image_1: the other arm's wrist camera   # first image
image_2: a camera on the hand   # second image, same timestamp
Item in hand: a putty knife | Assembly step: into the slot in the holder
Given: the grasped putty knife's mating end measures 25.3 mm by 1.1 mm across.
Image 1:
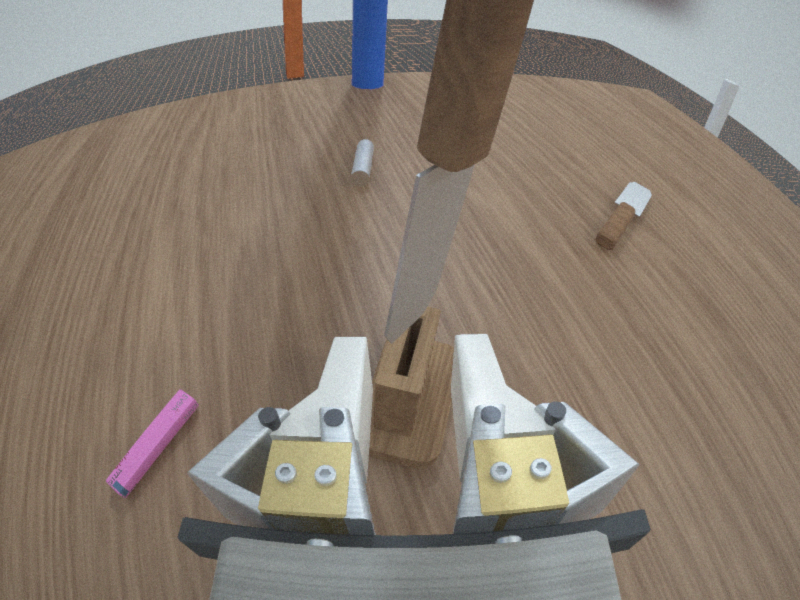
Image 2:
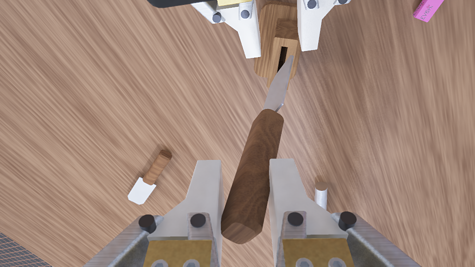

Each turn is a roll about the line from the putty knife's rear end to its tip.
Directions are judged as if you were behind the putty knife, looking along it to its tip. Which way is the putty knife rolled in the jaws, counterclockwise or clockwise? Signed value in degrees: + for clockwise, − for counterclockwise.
+30
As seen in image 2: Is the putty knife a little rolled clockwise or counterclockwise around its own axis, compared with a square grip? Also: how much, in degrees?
Clockwise, 30°
